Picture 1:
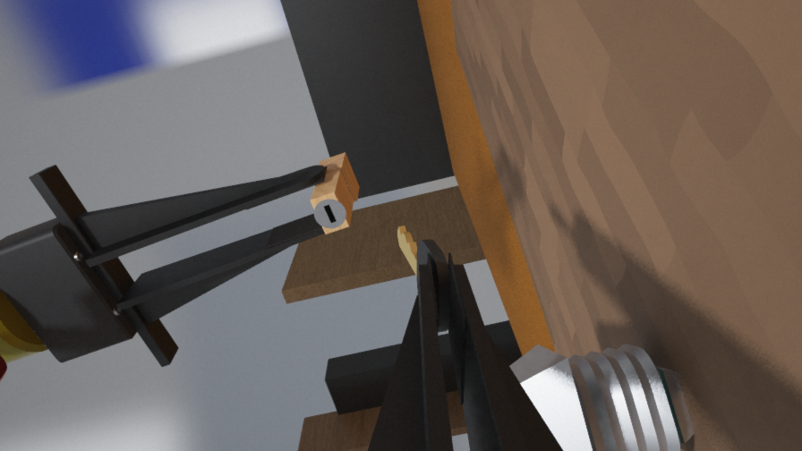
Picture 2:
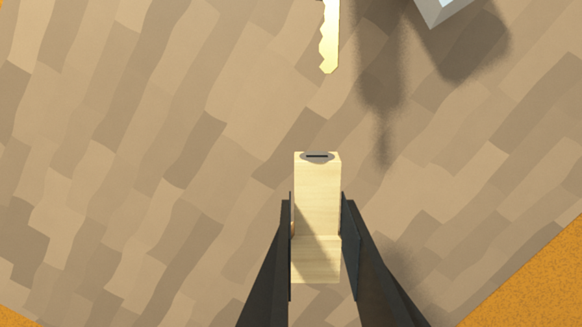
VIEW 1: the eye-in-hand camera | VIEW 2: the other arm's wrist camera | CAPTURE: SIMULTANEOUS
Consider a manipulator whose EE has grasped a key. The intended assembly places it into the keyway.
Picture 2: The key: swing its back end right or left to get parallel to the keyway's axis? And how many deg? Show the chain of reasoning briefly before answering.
Tip at [328, 73]
20 mm back along its center line: [329, 28]
If it were straight, that would be at [330, 27]
The difference has a component of 0.5 px left
At about 2.25 px/mm, that's 0.5 / 2.25 = 0.2 mm
Its back end leans asin(0.2 / 20) = 1° that way, so its tip points right
=> right, 1°
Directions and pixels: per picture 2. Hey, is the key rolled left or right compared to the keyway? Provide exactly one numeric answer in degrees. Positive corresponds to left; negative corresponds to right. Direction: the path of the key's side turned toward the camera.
19
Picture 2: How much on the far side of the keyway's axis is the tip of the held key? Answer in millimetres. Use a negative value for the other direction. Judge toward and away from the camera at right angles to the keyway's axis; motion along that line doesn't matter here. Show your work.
Picture 2: tip at [328, 73], keyway at [317, 156]
Picture 1: tip at [400, 232], keyway at [330, 213]
Let g be the gap along the axis, d the offset away from picture 2's camera, and s the offset to the right in picture 2
s ≈ 3.8 mm
In picture 2 it looks 38.1 mm out along the axis: 0.95 g + 0.32 d = 38.1
In picture 1 it looks 29.1 mm across the axis (right is positive): 0.87 d + 0.5 s = 29.1
Solving: g = 29.6 mm, d = 31.3 mm
=> 31.3
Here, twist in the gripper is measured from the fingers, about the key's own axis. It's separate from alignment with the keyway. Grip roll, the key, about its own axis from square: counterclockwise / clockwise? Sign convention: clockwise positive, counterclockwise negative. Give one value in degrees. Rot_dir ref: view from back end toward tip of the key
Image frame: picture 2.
0
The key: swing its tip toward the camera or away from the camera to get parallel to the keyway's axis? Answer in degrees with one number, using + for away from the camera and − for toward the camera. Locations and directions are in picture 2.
12
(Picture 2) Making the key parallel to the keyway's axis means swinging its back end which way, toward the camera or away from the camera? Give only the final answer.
toward
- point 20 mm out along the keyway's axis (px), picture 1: [325, 232]
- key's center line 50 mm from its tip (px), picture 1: [436, 291]
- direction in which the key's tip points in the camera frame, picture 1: [-0.22, -0.35, 0.91]
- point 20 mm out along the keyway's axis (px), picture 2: [318, 107]
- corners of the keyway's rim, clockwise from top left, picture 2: [305, 155], [327, 155], [328, 157], [306, 157]
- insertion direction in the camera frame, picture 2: [0.00, 0.94, 0.34]
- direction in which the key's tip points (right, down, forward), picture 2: [-0.01, 0.99, 0.15]
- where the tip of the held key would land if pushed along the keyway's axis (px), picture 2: [326, 135]
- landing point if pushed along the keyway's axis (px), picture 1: [398, 205]
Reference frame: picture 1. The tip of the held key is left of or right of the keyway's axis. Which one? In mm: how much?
right, 30.7 mm
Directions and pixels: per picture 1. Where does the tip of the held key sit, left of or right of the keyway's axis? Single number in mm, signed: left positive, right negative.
-30.7
